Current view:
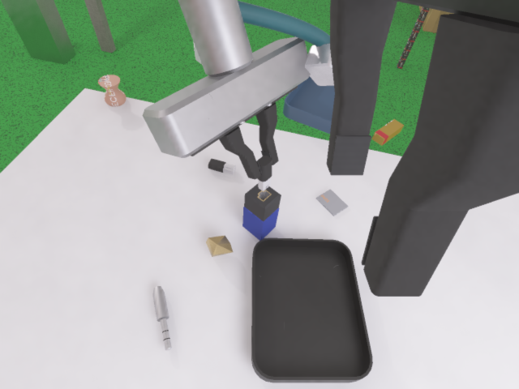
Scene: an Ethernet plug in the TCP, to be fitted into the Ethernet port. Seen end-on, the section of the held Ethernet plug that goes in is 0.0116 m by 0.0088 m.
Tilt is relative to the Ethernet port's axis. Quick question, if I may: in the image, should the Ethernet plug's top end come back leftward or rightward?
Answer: It should come back 5.5° rightward.
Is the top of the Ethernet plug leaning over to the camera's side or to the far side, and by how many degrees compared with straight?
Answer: To the far side, 3.6 degrees.
